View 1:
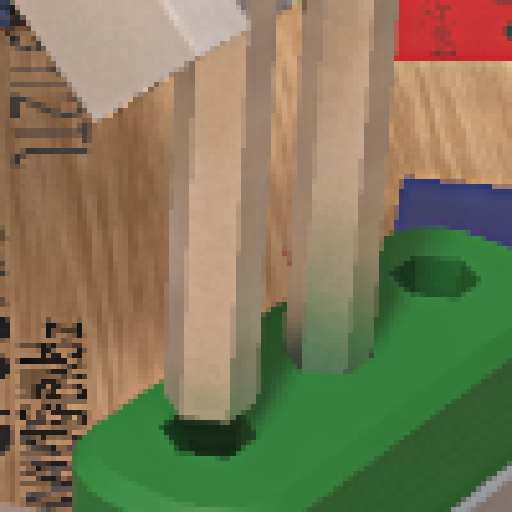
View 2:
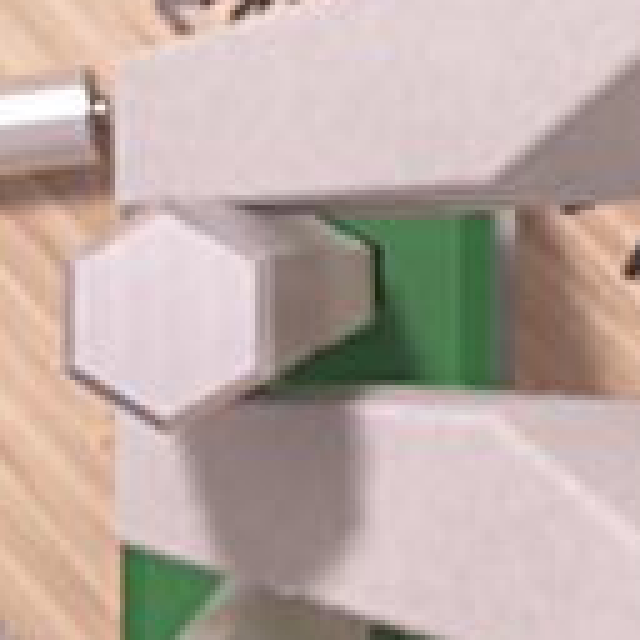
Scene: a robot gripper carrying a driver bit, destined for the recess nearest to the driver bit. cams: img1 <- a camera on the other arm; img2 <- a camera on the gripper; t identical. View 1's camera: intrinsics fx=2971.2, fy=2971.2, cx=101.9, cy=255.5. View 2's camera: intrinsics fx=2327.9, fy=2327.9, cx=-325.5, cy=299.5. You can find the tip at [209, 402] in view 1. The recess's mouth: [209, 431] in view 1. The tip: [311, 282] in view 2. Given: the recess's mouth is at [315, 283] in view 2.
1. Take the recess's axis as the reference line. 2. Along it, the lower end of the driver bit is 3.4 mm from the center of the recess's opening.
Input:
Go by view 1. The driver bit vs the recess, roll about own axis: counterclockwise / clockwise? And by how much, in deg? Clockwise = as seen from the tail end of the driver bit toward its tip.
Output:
0 deg

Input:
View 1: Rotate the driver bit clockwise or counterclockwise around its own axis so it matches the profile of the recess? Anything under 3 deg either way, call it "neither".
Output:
neither

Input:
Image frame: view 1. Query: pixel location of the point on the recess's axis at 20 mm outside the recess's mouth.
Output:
[217, 249]

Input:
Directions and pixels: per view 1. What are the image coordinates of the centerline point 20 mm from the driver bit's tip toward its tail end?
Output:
[218, 218]

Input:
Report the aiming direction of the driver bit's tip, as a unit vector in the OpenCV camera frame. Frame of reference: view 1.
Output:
[-0.02, 0.87, 0.50]

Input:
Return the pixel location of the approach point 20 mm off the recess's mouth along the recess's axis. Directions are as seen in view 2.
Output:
[288, 290]

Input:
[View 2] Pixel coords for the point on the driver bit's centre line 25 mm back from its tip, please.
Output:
[274, 290]

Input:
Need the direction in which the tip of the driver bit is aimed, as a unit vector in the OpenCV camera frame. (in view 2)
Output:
[0.34, -0.03, 0.94]

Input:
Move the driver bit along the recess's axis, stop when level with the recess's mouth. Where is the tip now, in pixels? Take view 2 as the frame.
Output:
[315, 281]

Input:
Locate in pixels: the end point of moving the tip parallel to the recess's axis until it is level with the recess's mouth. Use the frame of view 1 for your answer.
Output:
[208, 432]
